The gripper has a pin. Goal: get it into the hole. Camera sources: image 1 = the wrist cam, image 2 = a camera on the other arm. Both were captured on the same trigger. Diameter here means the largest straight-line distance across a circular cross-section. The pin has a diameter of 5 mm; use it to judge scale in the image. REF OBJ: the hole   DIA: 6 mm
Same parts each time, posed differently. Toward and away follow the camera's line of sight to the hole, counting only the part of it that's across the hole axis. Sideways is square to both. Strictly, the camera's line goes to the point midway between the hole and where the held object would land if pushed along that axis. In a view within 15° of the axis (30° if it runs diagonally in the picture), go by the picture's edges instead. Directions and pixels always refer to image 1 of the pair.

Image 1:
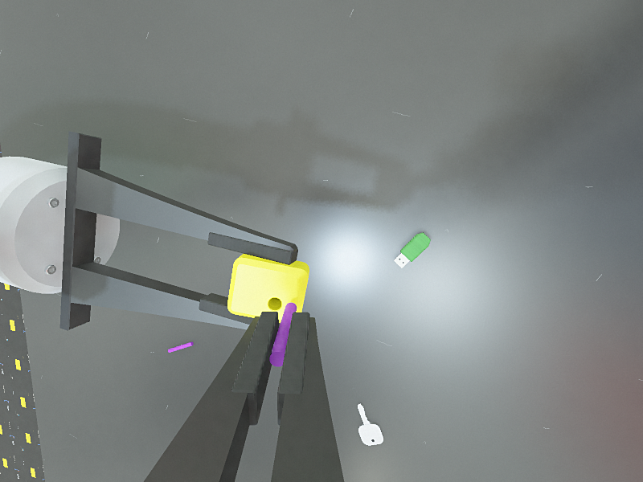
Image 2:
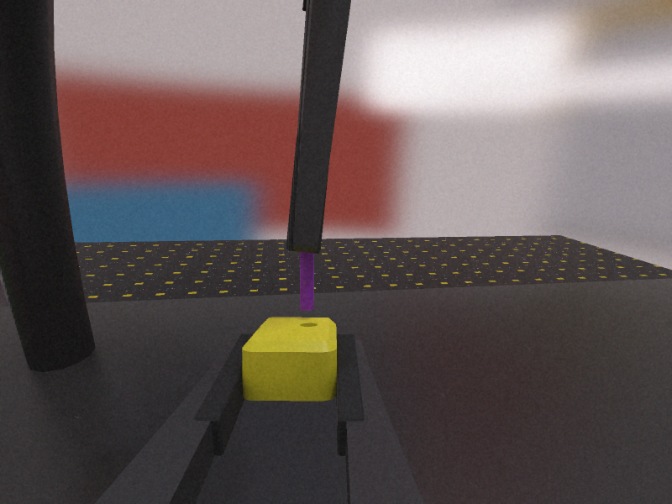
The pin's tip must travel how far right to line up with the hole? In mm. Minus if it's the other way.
-7.2

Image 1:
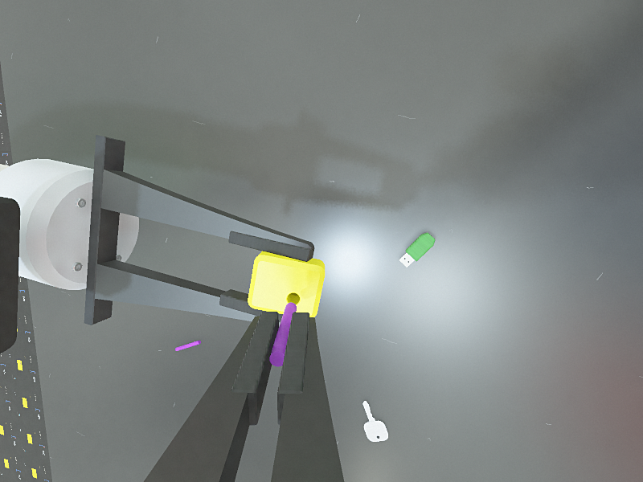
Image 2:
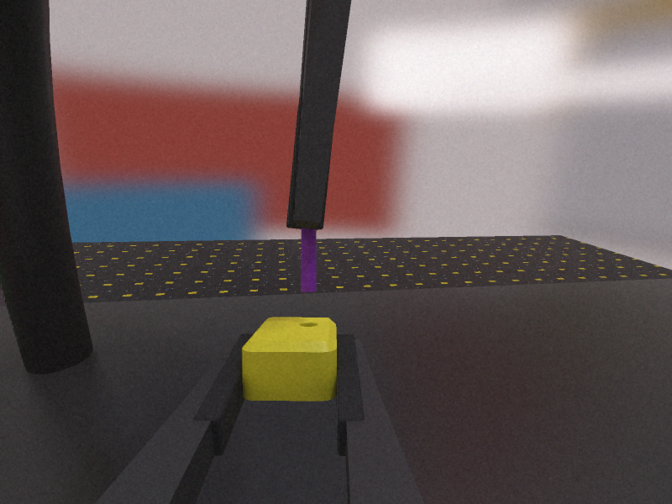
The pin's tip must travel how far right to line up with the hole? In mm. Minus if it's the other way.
0.0
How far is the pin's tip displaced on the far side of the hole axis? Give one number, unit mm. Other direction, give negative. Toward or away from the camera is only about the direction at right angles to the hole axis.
0.0

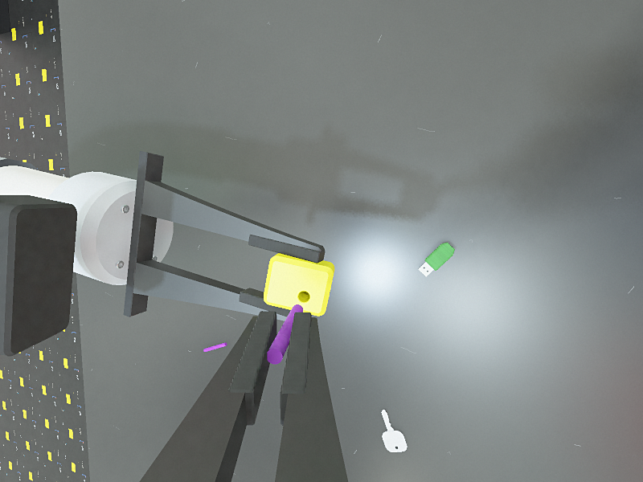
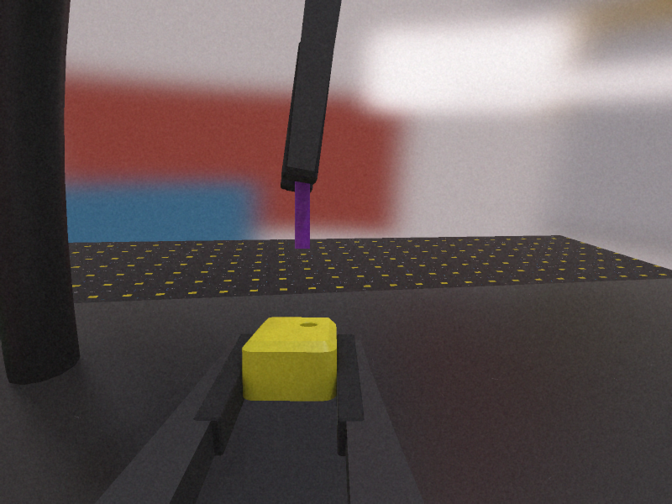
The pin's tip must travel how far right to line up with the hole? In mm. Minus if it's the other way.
-0.2
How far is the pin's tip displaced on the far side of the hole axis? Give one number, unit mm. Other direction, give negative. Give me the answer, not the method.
-2.2
